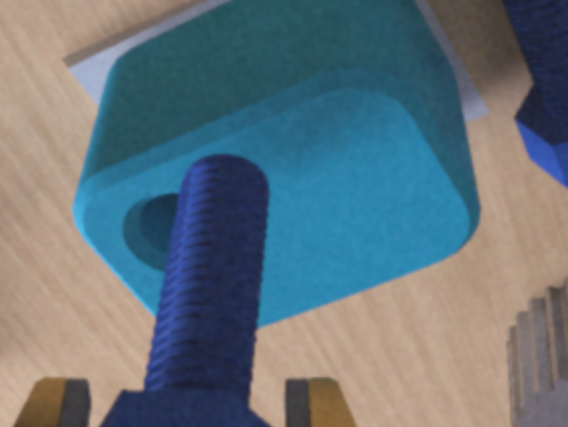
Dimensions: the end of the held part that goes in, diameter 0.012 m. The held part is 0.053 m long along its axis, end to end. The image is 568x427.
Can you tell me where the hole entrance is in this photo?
(180, 234)

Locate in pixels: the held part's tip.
(226, 185)

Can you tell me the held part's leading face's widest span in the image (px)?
86 px

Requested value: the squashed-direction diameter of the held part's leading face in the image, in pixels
65 px

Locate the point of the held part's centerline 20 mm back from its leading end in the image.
(210, 294)

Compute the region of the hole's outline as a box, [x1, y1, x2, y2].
[136, 201, 224, 265]

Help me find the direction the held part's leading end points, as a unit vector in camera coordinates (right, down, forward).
[0.11, -0.50, 0.86]

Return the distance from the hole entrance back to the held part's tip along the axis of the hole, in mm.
3.9 mm

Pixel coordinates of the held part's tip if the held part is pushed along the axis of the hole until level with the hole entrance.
(228, 166)

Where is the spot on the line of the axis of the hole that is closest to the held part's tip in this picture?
(177, 253)

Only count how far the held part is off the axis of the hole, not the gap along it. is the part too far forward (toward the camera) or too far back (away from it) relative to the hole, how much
too far forward, 13.8 mm

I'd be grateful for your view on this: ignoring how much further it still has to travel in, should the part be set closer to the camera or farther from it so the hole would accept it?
farther

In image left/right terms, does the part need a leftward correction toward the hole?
Yes

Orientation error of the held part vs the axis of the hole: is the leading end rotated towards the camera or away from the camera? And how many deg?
0°
